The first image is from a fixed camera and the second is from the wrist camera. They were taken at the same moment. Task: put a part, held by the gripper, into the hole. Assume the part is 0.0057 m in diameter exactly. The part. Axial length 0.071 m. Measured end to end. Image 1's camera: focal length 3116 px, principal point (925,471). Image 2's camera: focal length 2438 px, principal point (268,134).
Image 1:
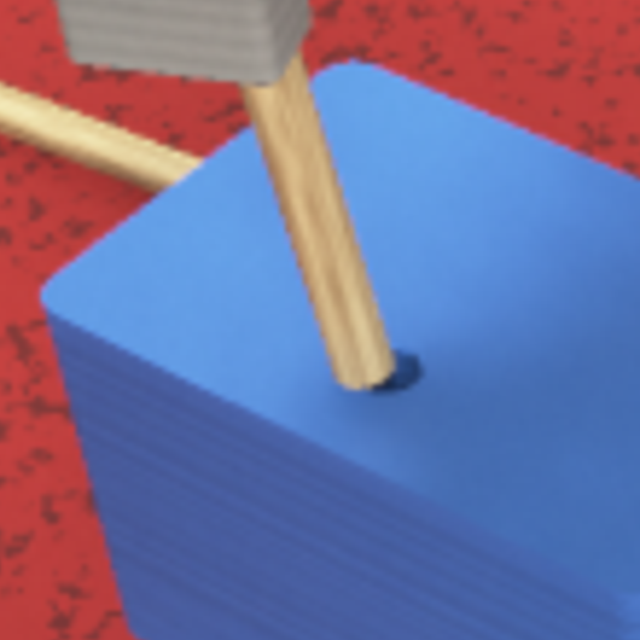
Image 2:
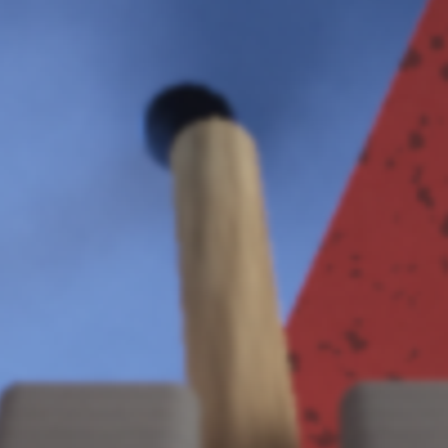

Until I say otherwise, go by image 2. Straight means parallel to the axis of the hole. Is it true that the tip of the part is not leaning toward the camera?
No

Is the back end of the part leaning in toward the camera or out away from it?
away

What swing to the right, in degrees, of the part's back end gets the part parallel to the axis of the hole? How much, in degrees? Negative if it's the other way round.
-4

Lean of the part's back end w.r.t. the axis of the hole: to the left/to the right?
Right

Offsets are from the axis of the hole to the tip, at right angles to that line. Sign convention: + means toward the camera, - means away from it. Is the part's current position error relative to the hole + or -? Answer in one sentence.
The error is -.

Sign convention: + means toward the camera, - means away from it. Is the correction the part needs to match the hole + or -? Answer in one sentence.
The correction is +.
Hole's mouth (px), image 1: (388,369)
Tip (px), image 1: (363,366)
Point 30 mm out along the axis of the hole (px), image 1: (346,109)
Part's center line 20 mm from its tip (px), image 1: (312,203)
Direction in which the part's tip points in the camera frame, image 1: [0.09, 0.68, 0.73]
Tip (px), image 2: (213,159)
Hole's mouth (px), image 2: (188,128)
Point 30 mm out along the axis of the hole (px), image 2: (170,301)
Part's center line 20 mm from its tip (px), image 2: (228,297)
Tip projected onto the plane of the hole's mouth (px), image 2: (214,151)
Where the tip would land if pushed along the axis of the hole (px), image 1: (365,379)
